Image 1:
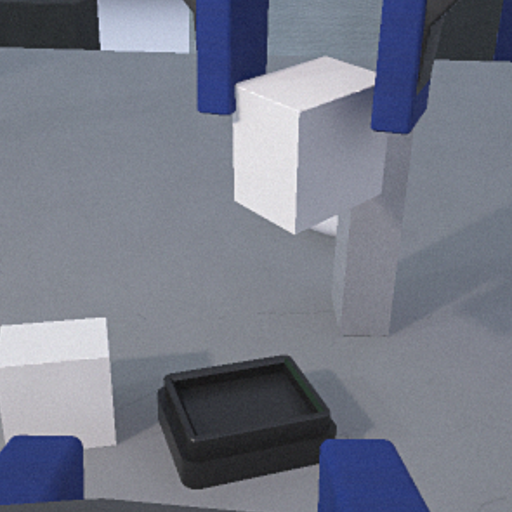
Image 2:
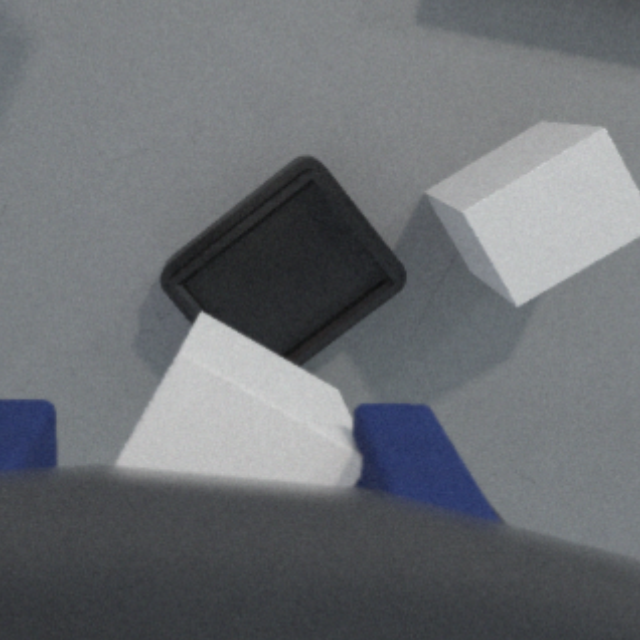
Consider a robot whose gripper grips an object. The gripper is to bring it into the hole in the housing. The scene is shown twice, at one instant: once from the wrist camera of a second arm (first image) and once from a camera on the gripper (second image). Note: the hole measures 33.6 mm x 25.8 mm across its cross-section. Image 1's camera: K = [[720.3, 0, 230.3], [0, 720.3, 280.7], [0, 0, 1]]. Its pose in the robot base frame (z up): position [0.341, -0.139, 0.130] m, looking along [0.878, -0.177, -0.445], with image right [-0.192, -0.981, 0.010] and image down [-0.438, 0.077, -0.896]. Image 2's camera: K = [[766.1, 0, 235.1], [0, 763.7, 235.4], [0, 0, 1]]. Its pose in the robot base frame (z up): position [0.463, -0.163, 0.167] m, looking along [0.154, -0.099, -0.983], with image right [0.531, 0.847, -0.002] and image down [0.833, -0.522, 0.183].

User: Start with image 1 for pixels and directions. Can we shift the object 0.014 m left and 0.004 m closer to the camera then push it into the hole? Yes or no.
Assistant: No. Swing the object's tail end 9° farther from the camera, pivoting on its leading end. Turn it 22° clockwise, as seen from its tail end. Then make that move, and guide it straight in.

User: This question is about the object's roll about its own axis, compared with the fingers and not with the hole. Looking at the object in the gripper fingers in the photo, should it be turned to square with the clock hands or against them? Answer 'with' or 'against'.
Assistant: against

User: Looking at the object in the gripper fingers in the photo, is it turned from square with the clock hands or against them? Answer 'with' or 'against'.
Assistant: with

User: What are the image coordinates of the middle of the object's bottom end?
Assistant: (308, 198)

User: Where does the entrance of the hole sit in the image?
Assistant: (244, 393)

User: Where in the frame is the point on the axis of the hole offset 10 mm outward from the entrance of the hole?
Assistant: (245, 362)

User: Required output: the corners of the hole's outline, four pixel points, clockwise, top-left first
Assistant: (173, 377), (284, 359), (319, 409), (197, 432)

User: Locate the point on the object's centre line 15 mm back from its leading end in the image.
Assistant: (310, 140)

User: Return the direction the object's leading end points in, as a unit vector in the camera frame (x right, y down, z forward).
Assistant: [0.02, 0.82, 0.57]

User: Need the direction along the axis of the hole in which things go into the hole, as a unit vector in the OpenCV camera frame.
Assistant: [-0.01, 0.90, 0.44]

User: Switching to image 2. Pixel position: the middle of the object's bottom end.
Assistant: (216, 442)

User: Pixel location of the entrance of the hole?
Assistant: (284, 285)

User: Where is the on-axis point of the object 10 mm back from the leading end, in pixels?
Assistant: (212, 466)

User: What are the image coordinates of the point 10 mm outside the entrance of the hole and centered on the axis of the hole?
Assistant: (288, 298)

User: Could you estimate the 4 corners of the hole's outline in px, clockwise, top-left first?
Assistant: (181, 287), (311, 185), (388, 283), (259, 379)

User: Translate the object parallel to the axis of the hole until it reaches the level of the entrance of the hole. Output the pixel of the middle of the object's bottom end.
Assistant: (223, 321)

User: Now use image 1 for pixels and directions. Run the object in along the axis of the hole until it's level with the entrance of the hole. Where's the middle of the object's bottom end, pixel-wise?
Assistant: (296, 387)

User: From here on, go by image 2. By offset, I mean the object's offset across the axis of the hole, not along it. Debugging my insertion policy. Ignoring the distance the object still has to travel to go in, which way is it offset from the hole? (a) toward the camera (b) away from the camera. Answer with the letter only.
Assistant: b

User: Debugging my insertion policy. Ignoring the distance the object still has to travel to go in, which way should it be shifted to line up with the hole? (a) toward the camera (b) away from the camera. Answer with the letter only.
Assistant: a
